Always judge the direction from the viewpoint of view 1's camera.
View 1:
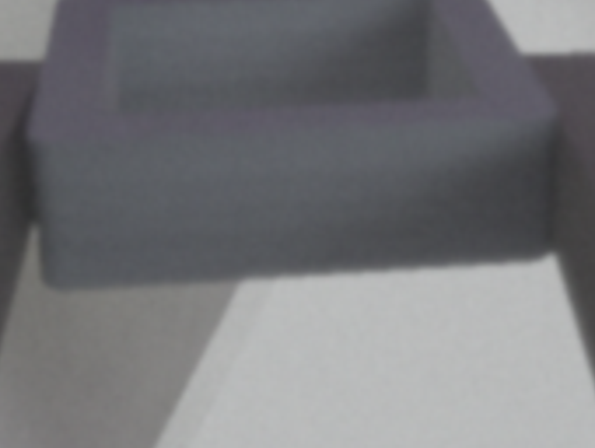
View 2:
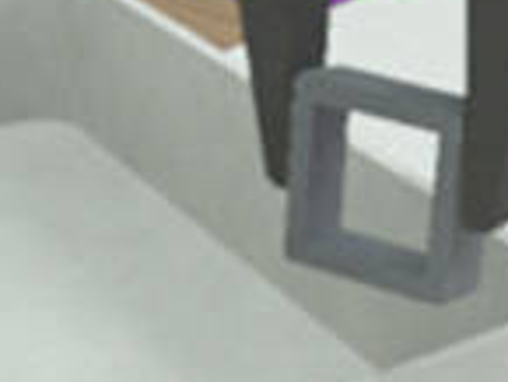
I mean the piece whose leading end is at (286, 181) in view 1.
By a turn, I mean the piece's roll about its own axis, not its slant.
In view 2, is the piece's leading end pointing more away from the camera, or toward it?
toward
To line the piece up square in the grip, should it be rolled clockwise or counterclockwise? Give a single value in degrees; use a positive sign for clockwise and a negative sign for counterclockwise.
3.4
